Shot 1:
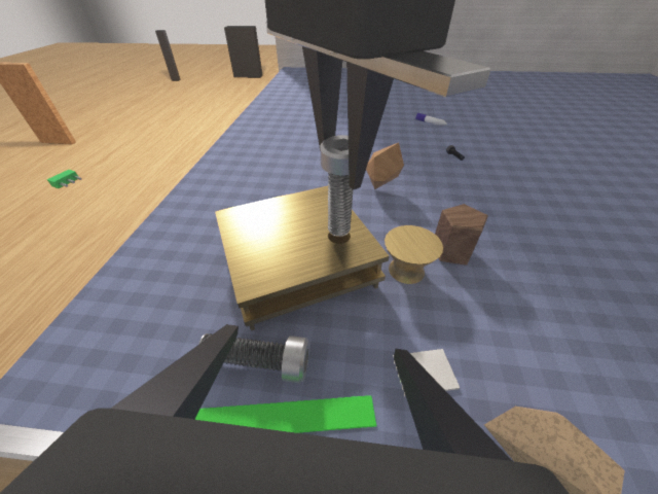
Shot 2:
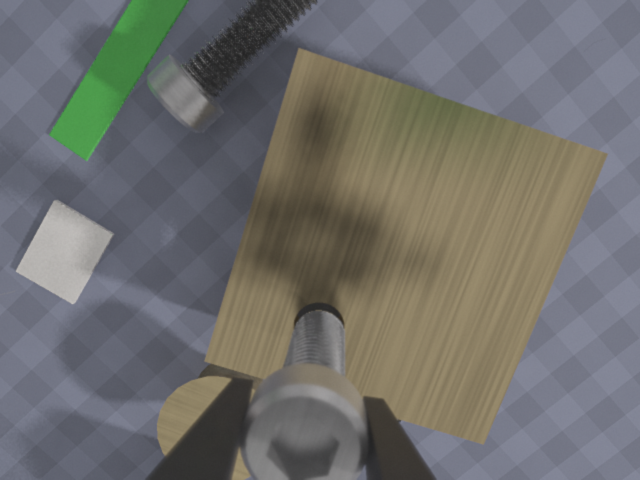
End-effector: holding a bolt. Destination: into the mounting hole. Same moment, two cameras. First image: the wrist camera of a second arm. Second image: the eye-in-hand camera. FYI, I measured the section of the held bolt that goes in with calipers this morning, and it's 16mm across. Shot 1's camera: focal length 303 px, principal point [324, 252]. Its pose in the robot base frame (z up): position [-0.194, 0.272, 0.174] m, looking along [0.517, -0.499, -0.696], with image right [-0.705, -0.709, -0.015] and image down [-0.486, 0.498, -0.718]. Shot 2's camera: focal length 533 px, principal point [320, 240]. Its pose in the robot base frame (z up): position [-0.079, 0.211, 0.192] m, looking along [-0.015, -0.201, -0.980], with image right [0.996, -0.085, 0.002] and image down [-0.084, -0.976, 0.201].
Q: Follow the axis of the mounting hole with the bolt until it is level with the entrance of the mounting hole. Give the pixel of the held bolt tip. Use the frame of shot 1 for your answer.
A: [338, 236]
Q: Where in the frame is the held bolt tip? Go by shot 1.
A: [339, 229]
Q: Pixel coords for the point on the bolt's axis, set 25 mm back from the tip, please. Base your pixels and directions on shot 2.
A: [314, 367]
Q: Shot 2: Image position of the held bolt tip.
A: [319, 334]
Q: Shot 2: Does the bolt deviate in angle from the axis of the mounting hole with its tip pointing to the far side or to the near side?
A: far side
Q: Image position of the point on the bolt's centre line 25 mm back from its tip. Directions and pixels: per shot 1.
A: [340, 200]
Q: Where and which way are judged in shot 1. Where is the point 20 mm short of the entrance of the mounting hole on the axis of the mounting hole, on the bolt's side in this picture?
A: [339, 213]
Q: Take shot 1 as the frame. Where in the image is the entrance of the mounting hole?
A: [339, 236]
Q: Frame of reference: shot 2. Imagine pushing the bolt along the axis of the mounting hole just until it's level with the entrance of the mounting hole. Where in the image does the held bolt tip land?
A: [319, 326]
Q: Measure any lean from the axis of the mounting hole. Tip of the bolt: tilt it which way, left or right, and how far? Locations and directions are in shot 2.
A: 3° to the left
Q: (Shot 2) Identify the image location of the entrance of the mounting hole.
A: [318, 326]
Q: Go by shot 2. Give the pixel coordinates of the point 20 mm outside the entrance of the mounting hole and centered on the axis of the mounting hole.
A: [318, 352]
